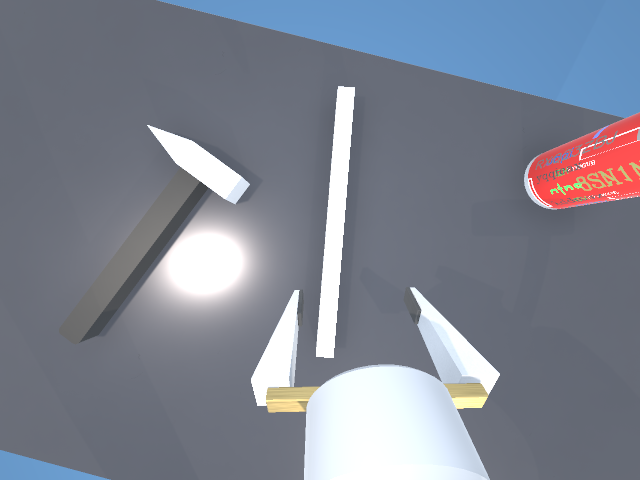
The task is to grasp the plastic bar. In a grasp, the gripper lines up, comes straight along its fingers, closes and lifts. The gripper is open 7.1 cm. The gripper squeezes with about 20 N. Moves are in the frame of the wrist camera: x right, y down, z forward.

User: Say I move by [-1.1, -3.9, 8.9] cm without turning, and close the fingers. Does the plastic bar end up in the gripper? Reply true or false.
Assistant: true
